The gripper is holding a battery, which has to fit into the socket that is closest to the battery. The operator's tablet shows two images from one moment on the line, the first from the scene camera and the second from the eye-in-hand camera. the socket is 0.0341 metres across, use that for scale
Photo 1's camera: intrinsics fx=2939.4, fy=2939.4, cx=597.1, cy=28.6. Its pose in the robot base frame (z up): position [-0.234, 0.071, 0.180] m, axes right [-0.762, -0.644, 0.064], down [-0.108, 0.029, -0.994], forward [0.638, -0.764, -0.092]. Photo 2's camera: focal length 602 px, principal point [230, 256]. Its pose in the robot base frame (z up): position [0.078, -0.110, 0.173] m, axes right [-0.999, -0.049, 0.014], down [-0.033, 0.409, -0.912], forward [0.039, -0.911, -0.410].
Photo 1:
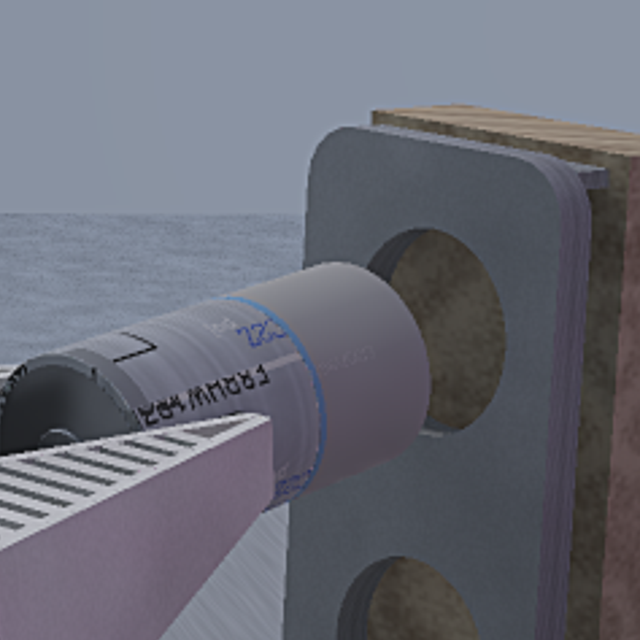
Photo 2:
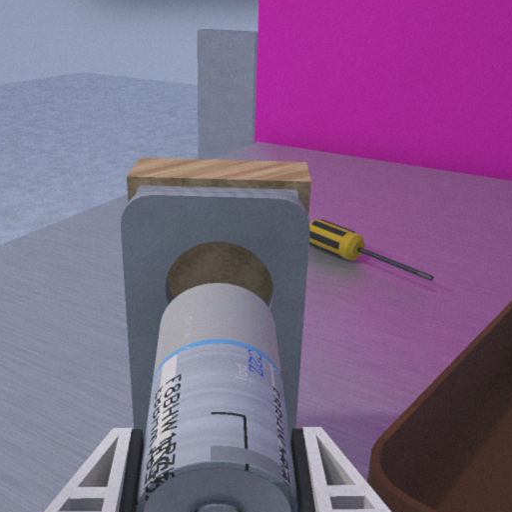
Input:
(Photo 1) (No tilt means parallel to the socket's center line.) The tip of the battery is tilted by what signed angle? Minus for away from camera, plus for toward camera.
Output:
-2°

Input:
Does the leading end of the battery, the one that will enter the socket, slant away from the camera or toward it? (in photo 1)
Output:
away

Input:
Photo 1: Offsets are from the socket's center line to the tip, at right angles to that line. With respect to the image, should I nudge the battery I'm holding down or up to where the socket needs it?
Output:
up

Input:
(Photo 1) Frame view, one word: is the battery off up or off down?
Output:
down

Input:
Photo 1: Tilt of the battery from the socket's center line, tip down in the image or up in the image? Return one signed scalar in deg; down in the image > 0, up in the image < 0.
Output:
-8

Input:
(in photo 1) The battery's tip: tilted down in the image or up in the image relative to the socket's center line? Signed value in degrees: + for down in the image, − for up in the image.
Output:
-8

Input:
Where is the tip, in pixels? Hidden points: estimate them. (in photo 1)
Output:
[352, 363]

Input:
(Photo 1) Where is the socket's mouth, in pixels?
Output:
[428, 331]

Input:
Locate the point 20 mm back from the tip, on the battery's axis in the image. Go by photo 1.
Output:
[266, 394]

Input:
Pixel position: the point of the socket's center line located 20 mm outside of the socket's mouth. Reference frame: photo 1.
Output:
[341, 345]

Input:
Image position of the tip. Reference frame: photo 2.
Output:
[217, 330]

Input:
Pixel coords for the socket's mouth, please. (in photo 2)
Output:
[219, 291]

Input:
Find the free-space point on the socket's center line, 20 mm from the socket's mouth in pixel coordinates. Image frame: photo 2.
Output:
[214, 324]

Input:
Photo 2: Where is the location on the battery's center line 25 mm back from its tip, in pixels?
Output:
[217, 391]

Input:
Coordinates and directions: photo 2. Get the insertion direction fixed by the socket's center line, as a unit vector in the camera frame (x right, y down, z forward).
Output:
[0.05, -0.41, 0.91]

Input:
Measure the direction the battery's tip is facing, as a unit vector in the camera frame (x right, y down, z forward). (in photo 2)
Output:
[-0.02, -0.51, 0.86]

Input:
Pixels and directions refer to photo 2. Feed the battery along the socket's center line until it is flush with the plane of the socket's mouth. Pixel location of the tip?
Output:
[221, 300]

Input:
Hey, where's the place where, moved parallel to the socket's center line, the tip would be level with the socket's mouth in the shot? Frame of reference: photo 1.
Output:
[430, 350]

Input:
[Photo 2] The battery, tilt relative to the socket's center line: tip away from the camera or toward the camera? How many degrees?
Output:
6° toward
